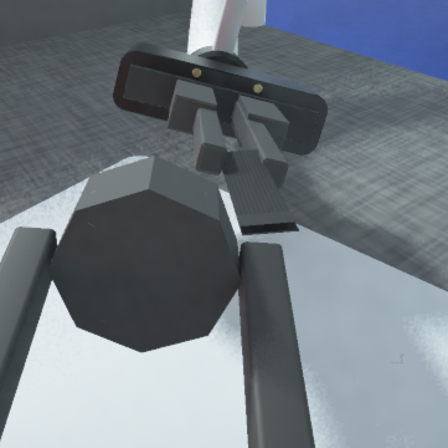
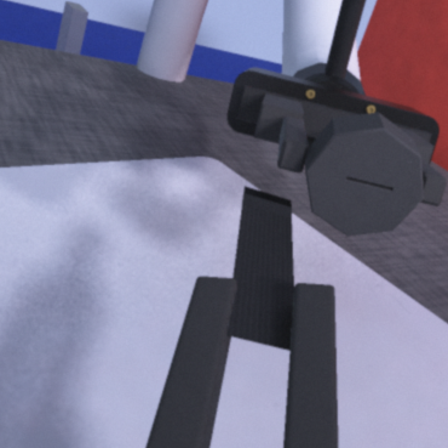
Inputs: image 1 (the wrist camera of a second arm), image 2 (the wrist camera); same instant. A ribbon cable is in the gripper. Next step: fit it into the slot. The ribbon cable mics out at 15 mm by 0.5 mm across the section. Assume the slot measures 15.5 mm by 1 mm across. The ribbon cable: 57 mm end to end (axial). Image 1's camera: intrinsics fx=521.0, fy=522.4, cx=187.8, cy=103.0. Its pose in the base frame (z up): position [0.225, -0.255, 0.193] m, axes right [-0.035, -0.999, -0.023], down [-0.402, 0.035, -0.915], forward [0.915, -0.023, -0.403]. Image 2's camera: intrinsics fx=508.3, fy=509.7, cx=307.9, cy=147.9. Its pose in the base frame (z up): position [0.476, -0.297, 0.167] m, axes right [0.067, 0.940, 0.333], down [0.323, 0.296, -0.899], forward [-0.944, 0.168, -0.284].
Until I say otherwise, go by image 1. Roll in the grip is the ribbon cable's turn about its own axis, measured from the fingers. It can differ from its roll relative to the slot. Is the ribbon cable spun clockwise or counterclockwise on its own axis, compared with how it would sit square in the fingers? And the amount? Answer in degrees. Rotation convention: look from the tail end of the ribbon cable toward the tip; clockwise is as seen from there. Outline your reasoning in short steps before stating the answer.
Across its tip, its midline runs from (242, 234) to (298, 230)
Square in the fingers, that would run from (243, 227) to (296, 238)
So it's rolled about 18° clockwise
Final answer: clockwise, 18 degrees
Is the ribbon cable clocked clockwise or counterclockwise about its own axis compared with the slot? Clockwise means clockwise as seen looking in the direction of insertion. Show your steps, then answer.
Across its tip, its midline runs from (242, 234) to (298, 230)
Matched to the slot, that would run from (242, 231) to (298, 233)
So it's rolled about 7° clockwise
Final answer: clockwise
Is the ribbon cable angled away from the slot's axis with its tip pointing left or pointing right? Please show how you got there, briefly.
Tip at (270, 232)
50 mm back along its center line: (240, 159)
If it were straight, that would be at (251, 152)
The difference has a component of 11.5 px left
At about 2.85 px/mm, that's 11.5 / 2.85 = 4.0 mm
Its tail end leans asin(4.0 / 50) = 5° that way, so its tip points right
Final answer: right
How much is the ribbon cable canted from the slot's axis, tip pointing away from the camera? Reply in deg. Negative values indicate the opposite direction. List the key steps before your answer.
Tip at (270, 232)
50 mm back along its center line: (240, 159)
If it were straight, that would be at (251, 152)
The difference has a component of 6.0 px away from the camera
At about 2.6 px/mm, that's 6.0 / 2.6 = 2.3 mm
Its tail end leans asin(2.3 / 50) = 3° that way, so its tip points toward the camera
Final answer: -3
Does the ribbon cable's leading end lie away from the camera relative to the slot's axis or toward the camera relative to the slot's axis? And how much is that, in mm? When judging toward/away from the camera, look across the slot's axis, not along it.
away, 9.4 mm
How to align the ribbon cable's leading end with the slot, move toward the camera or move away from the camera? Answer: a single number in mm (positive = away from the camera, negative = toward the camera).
-9.4
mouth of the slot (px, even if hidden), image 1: (146, 229)
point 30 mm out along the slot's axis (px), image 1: (156, 171)
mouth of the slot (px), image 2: (369, 184)
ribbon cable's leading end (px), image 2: (267, 193)
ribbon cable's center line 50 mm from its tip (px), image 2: (262, 316)
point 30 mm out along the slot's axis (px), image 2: (380, 233)
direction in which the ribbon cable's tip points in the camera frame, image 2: [-0.05, -0.44, 0.89]
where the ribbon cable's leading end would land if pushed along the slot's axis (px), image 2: (270, 177)
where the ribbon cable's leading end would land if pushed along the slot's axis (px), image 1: (276, 259)
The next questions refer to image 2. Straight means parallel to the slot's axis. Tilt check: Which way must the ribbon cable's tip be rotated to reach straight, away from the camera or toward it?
The tip must be rotated 4° away from the camera.
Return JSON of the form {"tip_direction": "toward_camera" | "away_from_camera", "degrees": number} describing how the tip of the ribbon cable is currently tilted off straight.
{"tip_direction": "toward_camera", "degrees": 4}
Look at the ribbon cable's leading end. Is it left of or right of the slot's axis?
left
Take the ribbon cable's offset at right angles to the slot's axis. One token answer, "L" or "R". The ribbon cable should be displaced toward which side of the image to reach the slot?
R
